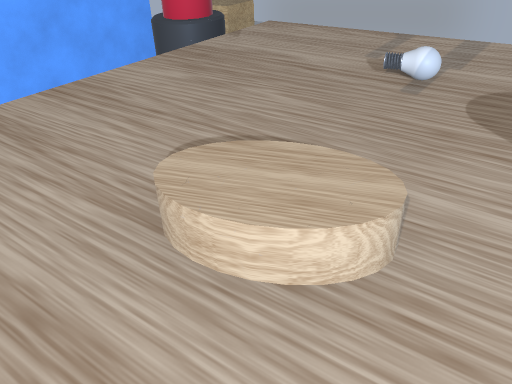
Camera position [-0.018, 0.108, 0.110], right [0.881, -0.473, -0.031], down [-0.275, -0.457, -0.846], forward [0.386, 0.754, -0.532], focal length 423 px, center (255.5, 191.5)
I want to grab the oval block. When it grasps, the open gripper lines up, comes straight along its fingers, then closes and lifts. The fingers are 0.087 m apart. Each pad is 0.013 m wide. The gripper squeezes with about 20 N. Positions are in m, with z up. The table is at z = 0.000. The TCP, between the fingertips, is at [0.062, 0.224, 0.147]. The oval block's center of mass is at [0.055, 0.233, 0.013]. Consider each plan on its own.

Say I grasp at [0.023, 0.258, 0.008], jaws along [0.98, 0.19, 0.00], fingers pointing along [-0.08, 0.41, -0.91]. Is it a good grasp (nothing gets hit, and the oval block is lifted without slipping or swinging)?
No

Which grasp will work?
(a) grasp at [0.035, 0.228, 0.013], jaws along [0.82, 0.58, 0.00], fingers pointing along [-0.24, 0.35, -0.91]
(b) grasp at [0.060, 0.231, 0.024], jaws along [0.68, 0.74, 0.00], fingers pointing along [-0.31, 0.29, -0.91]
(b)

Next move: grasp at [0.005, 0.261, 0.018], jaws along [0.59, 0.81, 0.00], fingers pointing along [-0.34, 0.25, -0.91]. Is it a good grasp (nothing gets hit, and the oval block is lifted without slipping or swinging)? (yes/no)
no
